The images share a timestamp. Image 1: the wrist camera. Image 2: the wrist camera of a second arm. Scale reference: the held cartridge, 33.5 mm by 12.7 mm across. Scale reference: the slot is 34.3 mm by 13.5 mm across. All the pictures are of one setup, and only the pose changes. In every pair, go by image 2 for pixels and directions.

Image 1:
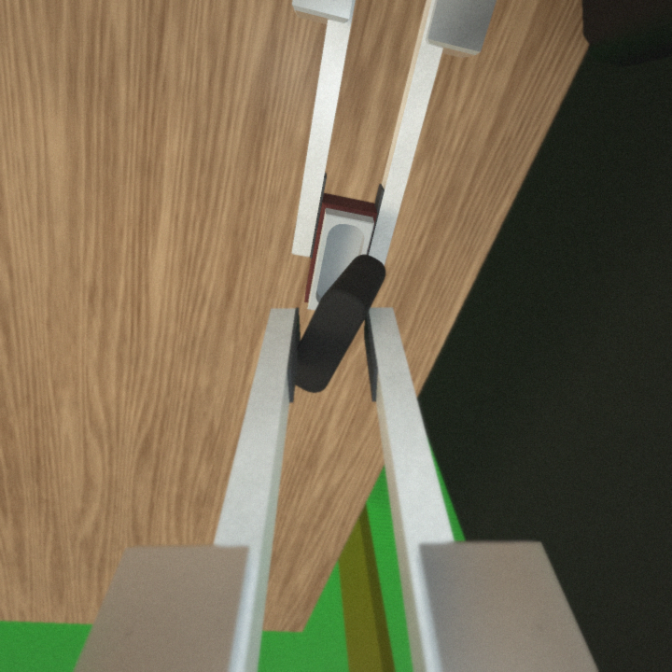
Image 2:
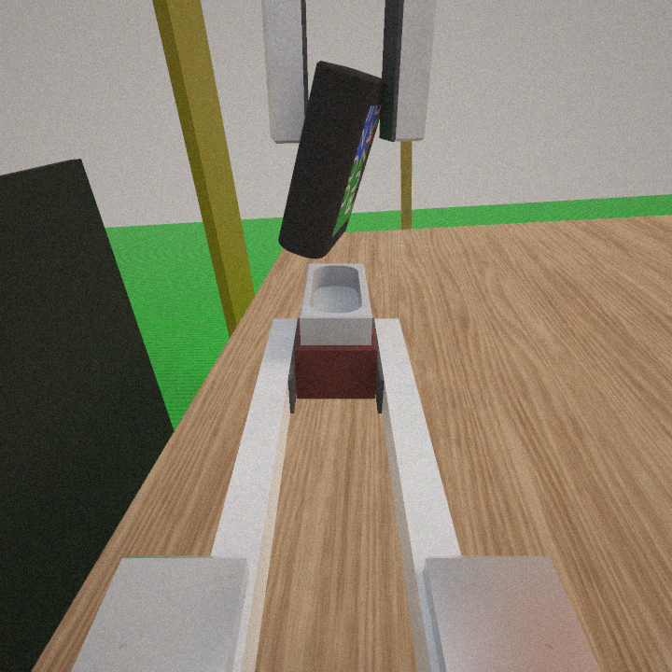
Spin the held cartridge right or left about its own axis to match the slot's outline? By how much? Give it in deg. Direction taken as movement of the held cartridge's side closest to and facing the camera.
13 degrees right
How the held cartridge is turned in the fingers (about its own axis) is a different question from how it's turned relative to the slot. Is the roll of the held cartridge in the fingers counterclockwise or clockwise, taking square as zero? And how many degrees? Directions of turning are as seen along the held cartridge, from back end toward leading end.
26 degrees clockwise
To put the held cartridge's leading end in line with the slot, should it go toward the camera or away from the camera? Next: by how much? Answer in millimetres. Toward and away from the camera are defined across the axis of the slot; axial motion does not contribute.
5 mm toward
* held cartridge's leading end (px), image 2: (314,235)
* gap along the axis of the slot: 13 mm

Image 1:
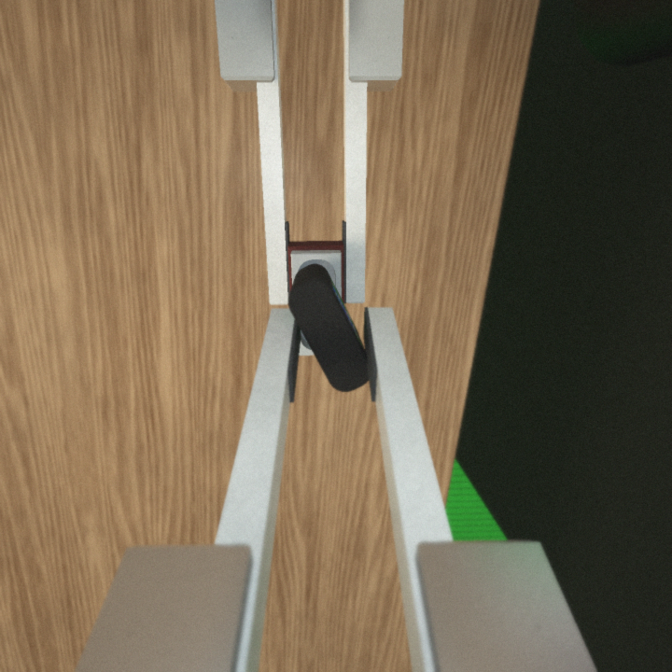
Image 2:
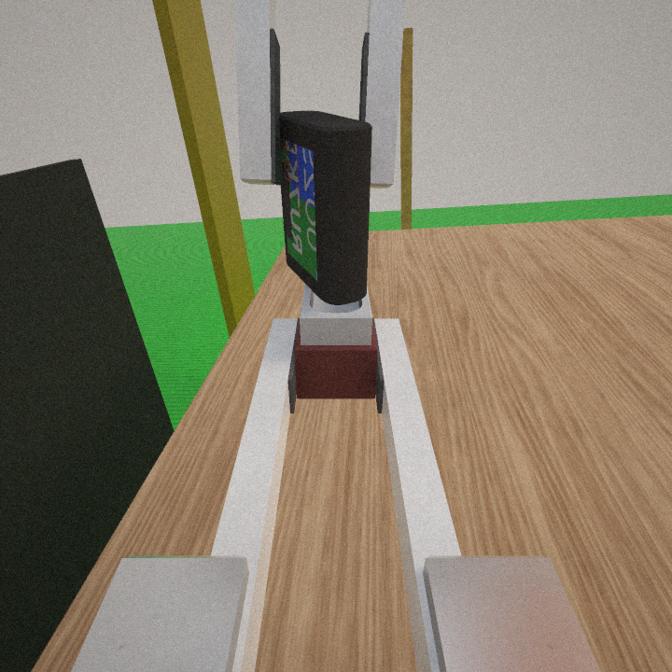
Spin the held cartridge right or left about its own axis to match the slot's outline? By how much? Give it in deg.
26 degrees left
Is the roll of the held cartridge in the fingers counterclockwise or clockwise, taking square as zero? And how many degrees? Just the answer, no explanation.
26 degrees counterclockwise
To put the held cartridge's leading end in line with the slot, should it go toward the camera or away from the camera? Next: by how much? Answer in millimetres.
0 mm
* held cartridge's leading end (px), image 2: (323,278)
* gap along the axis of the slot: 2 mm

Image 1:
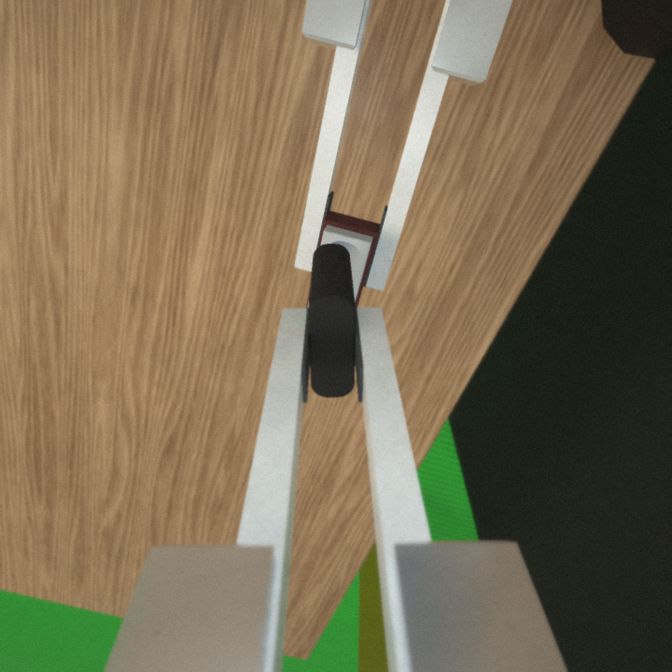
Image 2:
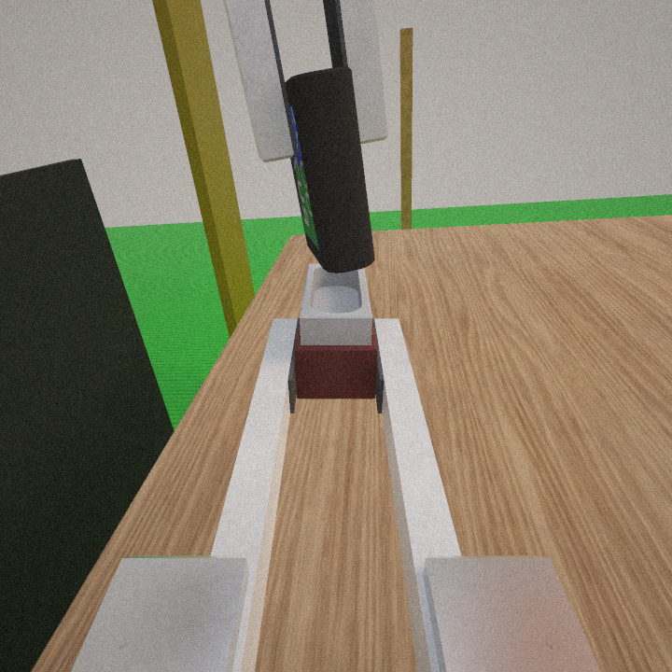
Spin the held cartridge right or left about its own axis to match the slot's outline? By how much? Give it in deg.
13 degrees left
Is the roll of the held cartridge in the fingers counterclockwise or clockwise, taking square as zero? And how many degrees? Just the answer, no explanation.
0 degrees
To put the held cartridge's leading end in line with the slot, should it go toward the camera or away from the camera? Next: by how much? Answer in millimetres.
3 mm away
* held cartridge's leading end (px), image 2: (338,253)
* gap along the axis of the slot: 11 mm

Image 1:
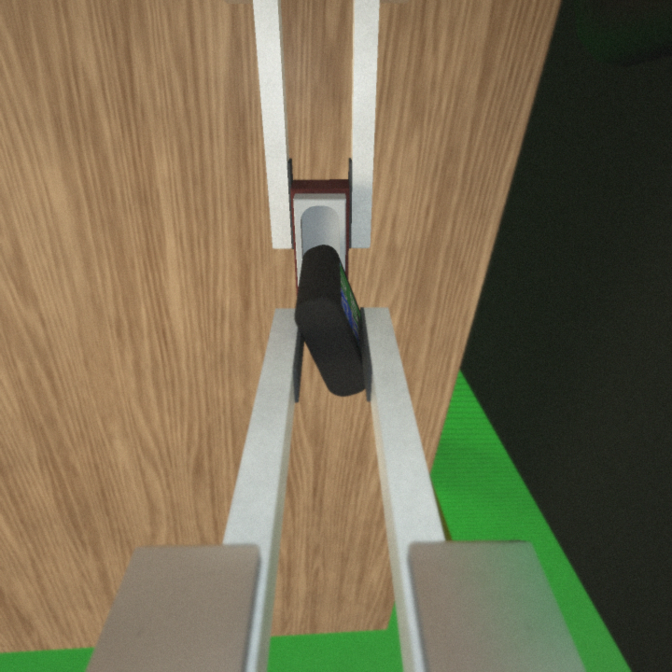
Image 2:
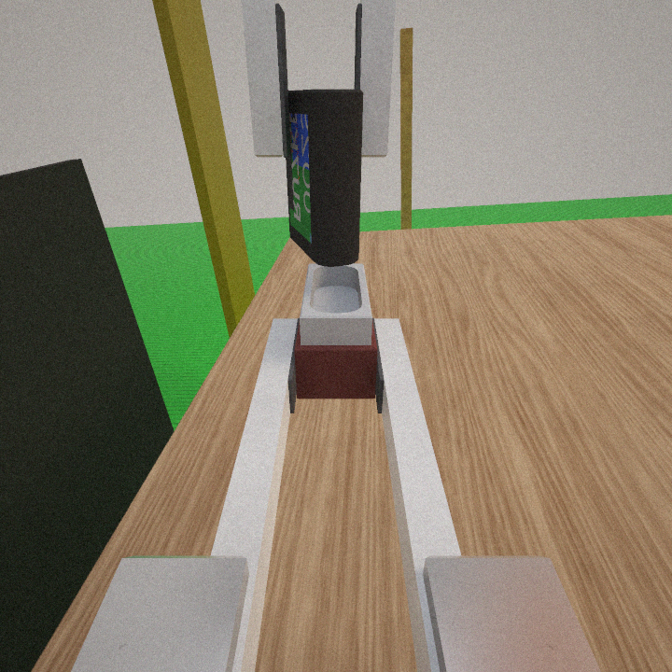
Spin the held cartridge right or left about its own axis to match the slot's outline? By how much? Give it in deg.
20 degrees left
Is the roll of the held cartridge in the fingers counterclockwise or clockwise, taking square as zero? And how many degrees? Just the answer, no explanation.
20 degrees counterclockwise
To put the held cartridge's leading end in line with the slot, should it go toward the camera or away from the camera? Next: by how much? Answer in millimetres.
10 mm toward
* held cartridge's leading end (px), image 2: (321,248)
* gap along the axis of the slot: 8 mm

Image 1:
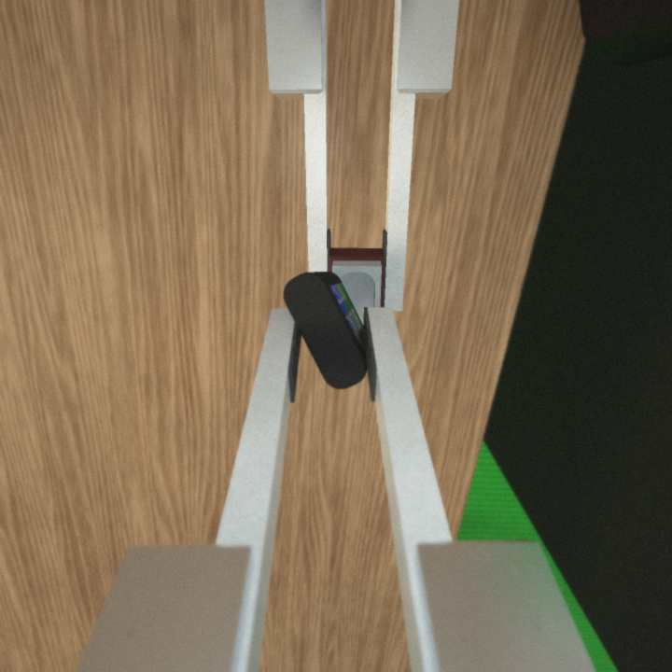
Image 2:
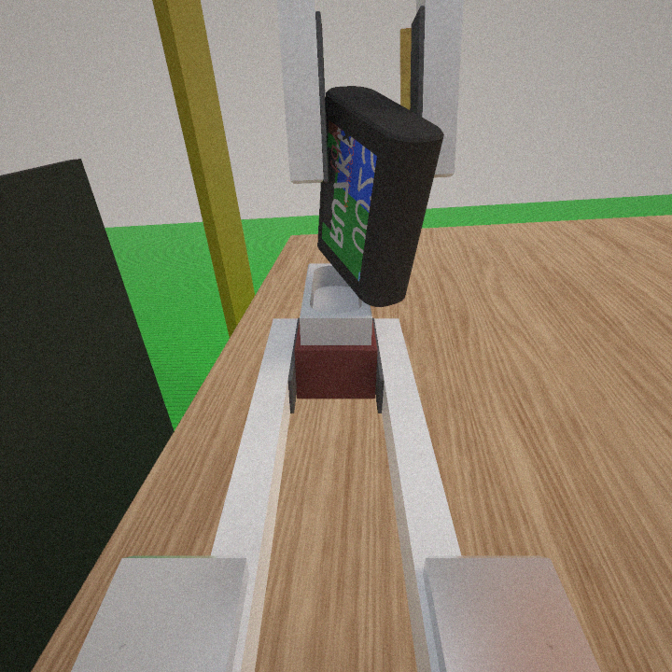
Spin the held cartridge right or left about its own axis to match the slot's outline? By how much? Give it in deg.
28 degrees left
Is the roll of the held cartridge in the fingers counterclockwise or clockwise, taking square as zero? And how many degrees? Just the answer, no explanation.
26 degrees counterclockwise
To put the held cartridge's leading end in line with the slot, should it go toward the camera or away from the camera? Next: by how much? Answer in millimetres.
2 mm away
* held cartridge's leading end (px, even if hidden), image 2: (358,269)
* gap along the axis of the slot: 6 mm
